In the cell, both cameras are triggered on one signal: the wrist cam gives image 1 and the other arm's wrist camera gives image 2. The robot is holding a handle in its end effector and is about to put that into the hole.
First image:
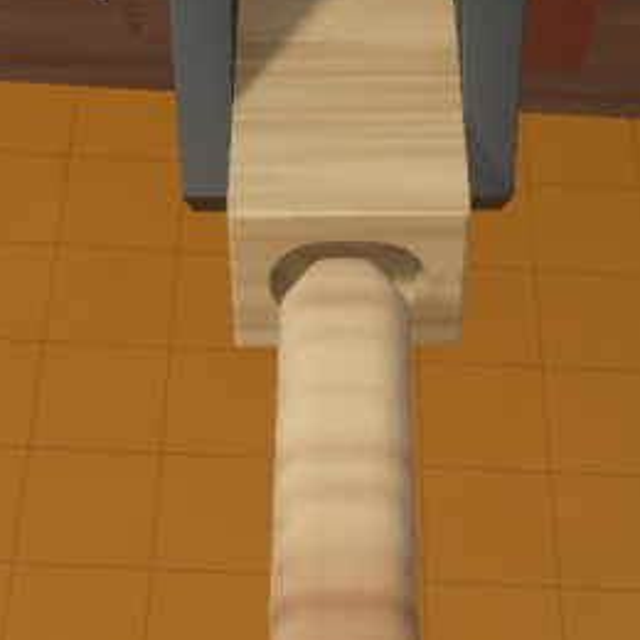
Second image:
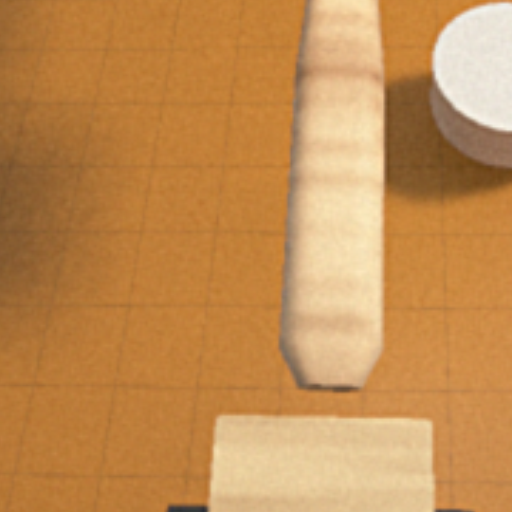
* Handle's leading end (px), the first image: [344, 275]
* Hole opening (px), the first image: [348, 283]
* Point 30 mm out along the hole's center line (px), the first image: [352, 557]
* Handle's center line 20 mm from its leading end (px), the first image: [344, 458]
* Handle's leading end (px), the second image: [329, 388]
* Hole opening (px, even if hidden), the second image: [324, 426]
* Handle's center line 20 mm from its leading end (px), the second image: [335, 206]
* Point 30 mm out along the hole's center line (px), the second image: [331, 165]
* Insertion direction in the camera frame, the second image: [-0.01, 0.89, -0.45]
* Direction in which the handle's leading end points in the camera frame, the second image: [-0.02, 0.89, -0.46]
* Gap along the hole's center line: 3.3 mm
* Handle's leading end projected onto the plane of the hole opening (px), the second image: [328, 421]
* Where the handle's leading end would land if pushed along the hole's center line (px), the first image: [344, 249]
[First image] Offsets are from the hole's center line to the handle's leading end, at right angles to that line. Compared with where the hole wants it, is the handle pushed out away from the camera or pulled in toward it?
Pulled in
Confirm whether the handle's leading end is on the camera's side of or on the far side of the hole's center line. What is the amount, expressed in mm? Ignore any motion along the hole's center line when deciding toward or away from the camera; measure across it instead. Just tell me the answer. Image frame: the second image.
4.3 mm to the camera's side
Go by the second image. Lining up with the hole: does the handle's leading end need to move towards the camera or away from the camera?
Away
